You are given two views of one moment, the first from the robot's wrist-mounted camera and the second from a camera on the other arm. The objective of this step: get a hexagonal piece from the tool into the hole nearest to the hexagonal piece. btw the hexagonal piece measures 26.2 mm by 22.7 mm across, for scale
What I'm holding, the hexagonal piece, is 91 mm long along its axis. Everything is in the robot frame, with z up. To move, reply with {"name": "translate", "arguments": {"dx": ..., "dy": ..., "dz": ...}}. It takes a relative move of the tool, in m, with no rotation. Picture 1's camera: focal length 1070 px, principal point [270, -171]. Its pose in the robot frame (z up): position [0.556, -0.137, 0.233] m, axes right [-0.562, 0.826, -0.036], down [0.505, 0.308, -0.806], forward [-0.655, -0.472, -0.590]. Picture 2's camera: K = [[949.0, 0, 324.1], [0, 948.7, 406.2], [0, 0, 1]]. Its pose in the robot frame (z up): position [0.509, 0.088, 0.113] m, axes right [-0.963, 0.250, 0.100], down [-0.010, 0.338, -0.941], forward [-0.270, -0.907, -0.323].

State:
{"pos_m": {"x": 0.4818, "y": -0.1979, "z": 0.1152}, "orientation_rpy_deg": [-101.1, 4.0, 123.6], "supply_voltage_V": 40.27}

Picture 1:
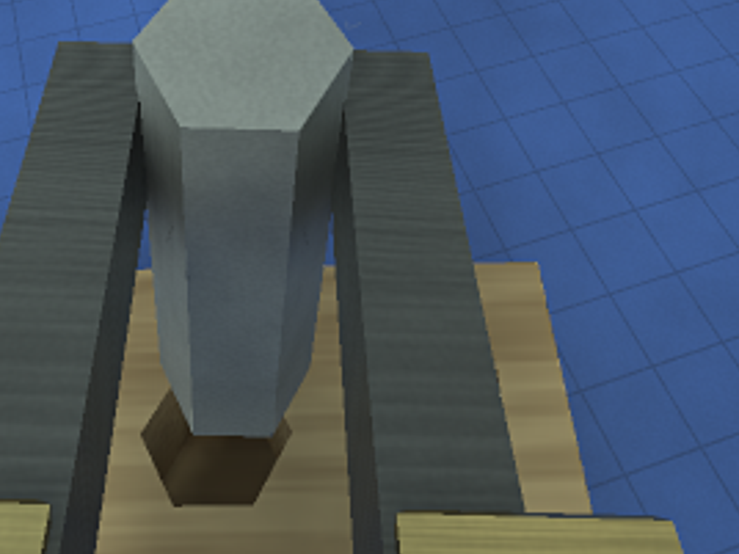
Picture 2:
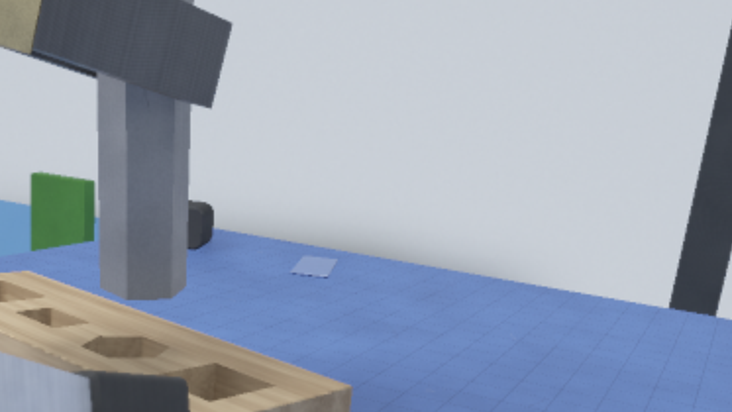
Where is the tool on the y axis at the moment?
-0.1979 m
